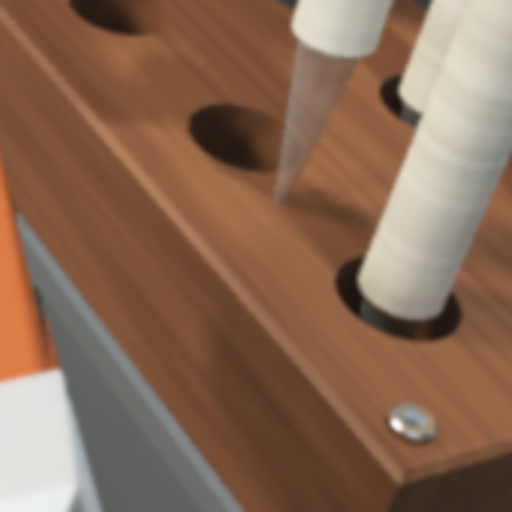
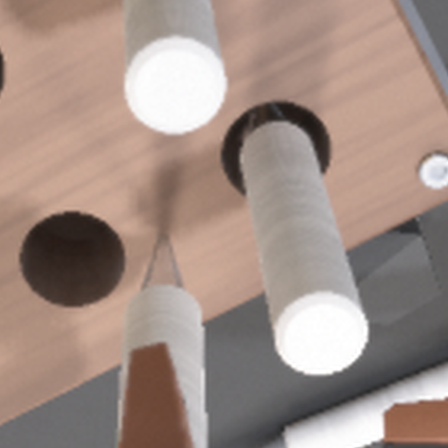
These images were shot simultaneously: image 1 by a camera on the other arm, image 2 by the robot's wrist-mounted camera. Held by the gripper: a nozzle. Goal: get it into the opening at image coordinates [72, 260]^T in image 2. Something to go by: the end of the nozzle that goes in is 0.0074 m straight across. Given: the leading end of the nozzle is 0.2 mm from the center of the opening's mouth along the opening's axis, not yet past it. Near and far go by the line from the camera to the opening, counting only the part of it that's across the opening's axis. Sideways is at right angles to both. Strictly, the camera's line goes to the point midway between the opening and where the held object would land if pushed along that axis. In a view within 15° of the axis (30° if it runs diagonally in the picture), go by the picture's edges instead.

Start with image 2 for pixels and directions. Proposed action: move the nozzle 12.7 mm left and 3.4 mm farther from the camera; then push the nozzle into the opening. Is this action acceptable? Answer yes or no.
Yes. It's already straight, so go ahead.
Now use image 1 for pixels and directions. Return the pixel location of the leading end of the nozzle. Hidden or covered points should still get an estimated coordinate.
(280, 199)
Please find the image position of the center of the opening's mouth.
(244, 137)
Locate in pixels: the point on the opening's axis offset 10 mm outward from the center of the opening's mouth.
(264, 73)
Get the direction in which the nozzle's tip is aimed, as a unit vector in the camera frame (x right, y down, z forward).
[-0.14, 0.83, 0.54]
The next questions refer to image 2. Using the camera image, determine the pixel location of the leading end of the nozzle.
(163, 237)
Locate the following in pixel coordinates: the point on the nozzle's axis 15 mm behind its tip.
(163, 287)
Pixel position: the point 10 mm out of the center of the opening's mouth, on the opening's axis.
(71, 292)
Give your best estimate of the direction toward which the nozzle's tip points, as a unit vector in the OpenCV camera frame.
[0.04, -0.48, 0.88]
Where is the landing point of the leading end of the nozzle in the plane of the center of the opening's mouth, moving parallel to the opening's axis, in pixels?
(163, 237)
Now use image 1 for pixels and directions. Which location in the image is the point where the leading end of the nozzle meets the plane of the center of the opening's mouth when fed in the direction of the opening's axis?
(280, 200)
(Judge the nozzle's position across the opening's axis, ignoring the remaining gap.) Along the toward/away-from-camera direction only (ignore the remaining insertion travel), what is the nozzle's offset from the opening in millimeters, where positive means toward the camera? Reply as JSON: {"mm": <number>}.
{"mm": 11.3}
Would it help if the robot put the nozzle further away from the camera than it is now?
Yes
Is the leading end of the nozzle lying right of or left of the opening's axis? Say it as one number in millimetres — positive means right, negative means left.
6.7
